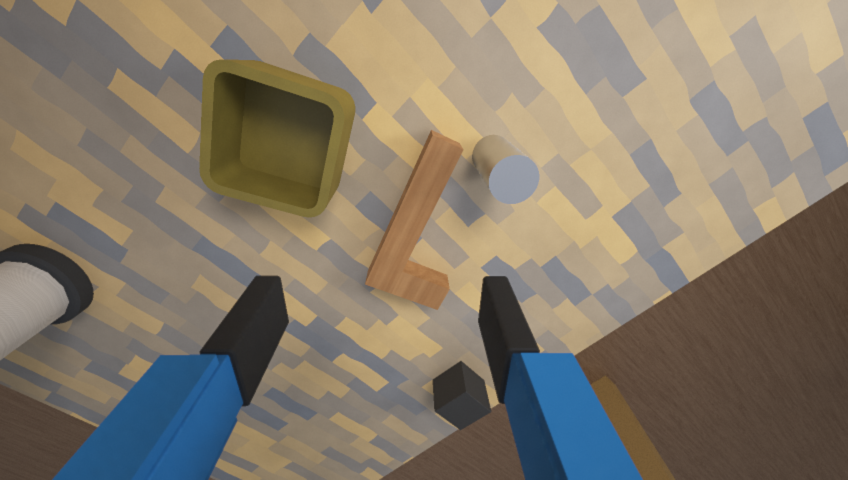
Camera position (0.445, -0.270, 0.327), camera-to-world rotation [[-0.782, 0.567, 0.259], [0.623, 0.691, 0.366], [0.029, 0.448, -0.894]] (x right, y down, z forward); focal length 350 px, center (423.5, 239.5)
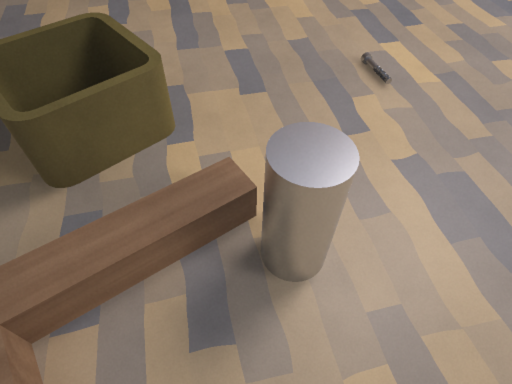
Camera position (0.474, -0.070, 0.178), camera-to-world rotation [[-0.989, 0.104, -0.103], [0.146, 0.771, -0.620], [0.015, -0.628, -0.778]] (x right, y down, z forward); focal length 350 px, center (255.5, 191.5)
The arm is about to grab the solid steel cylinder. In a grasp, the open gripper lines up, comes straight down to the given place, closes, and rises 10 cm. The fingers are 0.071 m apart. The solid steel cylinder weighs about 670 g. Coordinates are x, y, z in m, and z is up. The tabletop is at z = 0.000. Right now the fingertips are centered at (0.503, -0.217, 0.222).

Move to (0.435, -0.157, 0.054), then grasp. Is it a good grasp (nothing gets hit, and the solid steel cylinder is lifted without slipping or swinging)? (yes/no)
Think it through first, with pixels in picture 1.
Open fingertips: (467, 177) and (554, 178)
Their height above the table: 0.054 m
Way in: clear.
The fingers overlap it by 0.026 m from their tips.
Width at the pads: 0.037 m
Once gripped, the pads press on it head-on.
Weight: about 670 g
Center of mass: (501, 166), 0.006 m horizontally from the middle of where it's gripped
The pads can hold that.
Answer: yes

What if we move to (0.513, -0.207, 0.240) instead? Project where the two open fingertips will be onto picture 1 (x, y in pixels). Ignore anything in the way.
(270, 368) and (480, 366)

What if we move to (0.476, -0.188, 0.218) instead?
(393, 305) and (576, 305)

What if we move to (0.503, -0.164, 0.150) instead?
(392, 283) and (509, 284)

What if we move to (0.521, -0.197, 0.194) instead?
(311, 311) and (462, 311)
